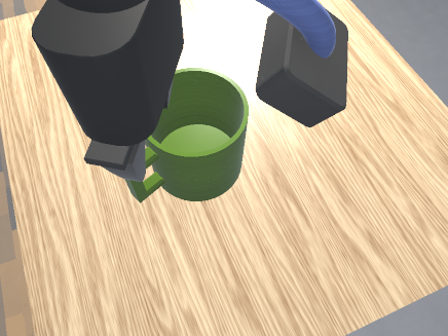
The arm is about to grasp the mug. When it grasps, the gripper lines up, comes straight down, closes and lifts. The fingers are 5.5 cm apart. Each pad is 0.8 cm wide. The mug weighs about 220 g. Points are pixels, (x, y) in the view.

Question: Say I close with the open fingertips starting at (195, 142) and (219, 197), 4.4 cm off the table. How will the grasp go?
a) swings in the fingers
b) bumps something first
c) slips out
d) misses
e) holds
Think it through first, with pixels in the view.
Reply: Way in: clear.
The fingers overlap it by 3.7 cm from their tips.
Width at the pads: 0.3 cm
Once gripped, the pads press on it head-on.
Weight: about 220 g
Center of mass: (191, 145), 3.9 cm horizontally from the middle of where it's gripped
The pads can hold that.
Answer: e
